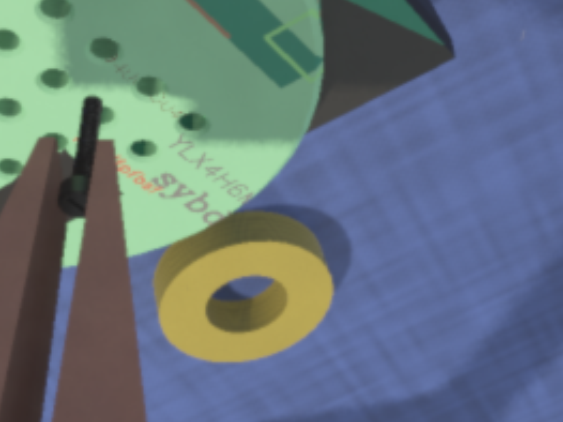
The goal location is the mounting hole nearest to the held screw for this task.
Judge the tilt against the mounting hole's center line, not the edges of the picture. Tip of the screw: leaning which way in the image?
Right
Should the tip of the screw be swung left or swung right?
It should be swung left.
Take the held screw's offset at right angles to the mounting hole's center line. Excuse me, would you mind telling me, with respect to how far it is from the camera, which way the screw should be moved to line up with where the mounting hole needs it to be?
Farther from the camera
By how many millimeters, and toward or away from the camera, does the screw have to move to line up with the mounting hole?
1 mm away from the camera.
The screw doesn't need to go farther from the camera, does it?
Yes, it does.
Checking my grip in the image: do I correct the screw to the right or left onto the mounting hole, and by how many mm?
Right, 1 mm
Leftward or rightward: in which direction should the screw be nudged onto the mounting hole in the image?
Rightward
